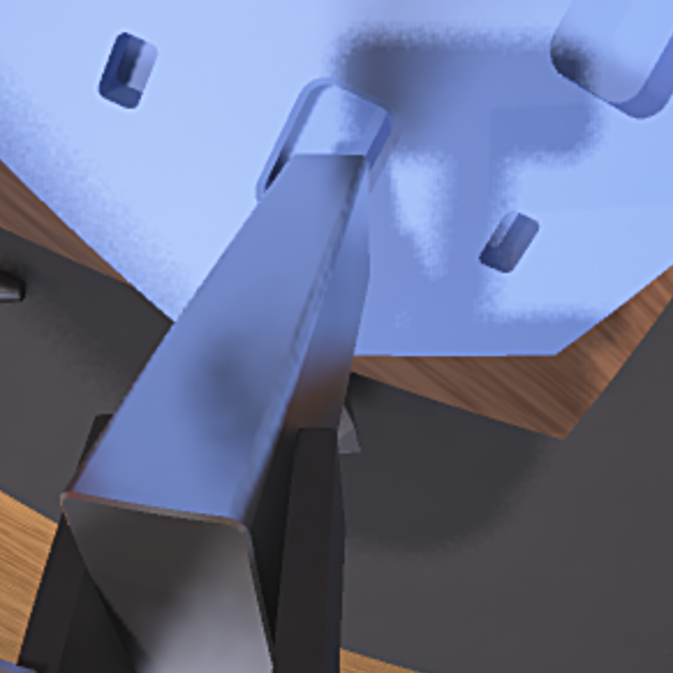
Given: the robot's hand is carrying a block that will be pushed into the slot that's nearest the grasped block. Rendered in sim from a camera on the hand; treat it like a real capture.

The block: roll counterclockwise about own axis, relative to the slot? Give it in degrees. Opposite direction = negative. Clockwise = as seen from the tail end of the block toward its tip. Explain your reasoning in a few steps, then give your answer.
Across its tip, its midline runs from (292, 219) to (369, 221)
Matched to the slot, that would run from (296, 203) to (365, 238)
So it's rolled about 27° counterclockwise
Answer: 27

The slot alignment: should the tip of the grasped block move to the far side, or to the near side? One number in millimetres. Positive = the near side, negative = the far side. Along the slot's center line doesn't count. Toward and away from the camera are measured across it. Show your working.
Tip at (330, 220), slot at (327, 160)
Gap along the axis ≈ 29.2 mm
Pushed straight in, it lands at (328, 165)
Its miss has a component of 4.1 px to the far side
Scale that way ≈ 4.26 px/mm
Offset = 4.1 / 4.26 = 1.0 mm
Answer: 1.0

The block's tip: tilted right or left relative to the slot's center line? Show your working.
Tip at (330, 220)
50 mm back along its center line: (268, 379)
If it were straight, that would be at (339, 401)
The difference has a component of 69.4 px left
At about 8.64 px/mm, that's 69.4 / 8.64 = 8.0 mm
Its tail end leans asin(8.0 / 50) = 9° that way, so its tip points right
Answer: right

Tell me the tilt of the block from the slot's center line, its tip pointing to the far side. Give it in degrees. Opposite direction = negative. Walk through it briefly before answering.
Tip at (330, 220)
50 mm back along its center line: (268, 379)
If it were straight, that would be at (339, 401)
The difference has a component of 20.3 px to the near side
At about 6.64 px/mm, that's 20.3 / 6.64 = 3.1 mm
Its tail end leans asin(3.1 / 50) = 4° that way, so its tip points to the far side
Answer: 4

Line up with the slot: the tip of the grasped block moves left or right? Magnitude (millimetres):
0.2 mm left
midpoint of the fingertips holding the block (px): (229, 471)
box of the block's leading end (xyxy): [289, 153, 369, 284]
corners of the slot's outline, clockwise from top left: (316, 79), (400, 118), (337, 236), (257, 202)
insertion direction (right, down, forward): [-0.10, -0.39, 0.92]
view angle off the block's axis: 23°
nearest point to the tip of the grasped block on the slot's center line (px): (329, 215)
